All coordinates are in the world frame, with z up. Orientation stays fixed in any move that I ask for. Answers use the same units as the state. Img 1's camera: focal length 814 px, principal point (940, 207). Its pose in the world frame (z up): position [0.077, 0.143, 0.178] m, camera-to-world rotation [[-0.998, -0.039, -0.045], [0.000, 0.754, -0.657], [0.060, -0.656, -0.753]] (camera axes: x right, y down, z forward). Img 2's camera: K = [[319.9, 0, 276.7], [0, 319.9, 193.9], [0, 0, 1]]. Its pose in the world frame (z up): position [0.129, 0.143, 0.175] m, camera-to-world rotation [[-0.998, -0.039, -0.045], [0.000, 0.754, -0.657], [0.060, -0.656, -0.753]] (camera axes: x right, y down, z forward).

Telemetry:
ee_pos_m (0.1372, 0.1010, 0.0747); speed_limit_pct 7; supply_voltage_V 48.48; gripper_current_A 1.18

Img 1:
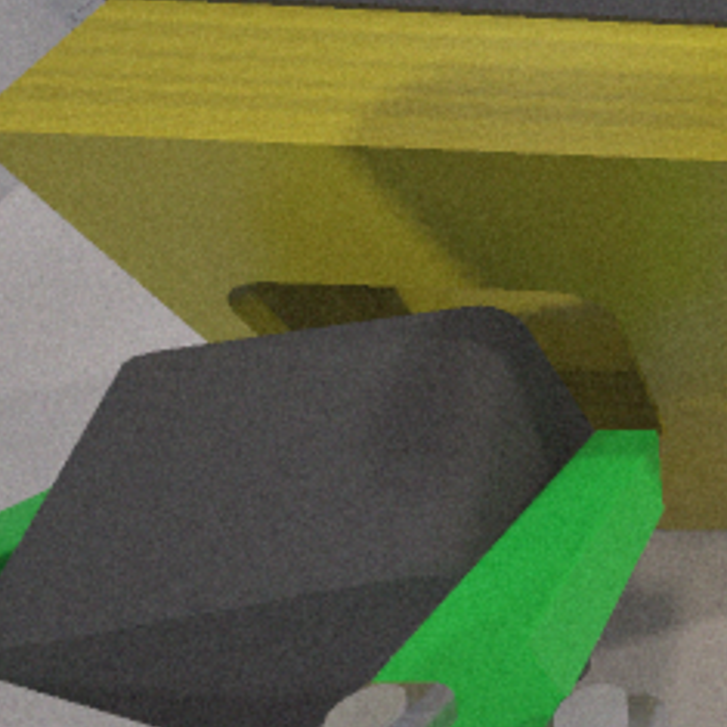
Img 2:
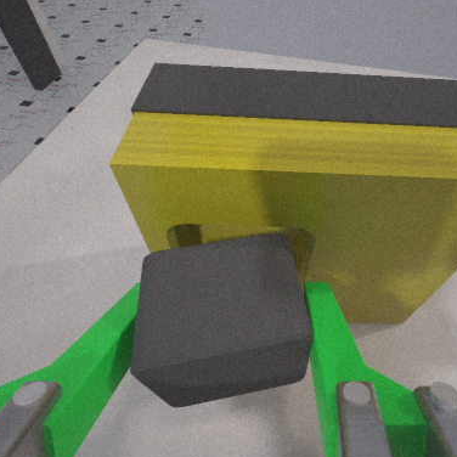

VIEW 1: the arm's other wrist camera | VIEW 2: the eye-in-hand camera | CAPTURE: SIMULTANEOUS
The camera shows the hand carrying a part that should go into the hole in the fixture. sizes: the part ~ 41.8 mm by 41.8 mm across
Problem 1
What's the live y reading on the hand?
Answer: 0.1010 m

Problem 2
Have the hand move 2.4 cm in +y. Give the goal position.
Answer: (0.1372, 0.1250, 0.0747)
